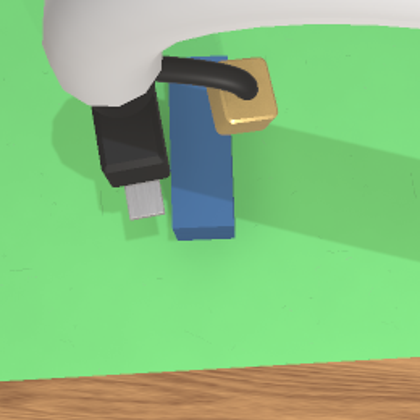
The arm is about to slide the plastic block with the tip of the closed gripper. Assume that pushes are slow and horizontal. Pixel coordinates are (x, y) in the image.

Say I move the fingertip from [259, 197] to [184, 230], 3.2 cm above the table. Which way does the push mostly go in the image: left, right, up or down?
left

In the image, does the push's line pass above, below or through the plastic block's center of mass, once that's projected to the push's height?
Below it

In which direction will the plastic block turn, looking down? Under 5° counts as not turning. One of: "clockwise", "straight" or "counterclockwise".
clockwise
